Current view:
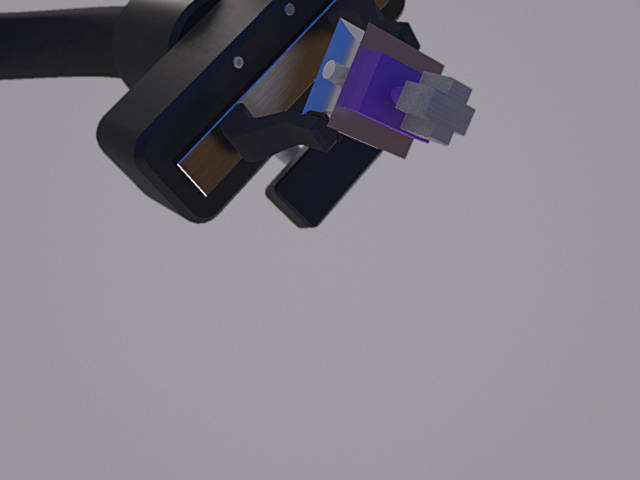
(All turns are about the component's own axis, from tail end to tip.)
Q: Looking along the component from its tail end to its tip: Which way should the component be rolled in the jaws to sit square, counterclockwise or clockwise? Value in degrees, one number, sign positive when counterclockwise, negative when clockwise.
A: 27
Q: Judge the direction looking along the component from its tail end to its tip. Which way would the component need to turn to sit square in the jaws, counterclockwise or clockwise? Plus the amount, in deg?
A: Counterclockwise, 27°
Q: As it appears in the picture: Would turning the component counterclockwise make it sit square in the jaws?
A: No
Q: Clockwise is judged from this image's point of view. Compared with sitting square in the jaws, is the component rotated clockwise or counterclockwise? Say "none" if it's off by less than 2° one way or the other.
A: Counterclockwise
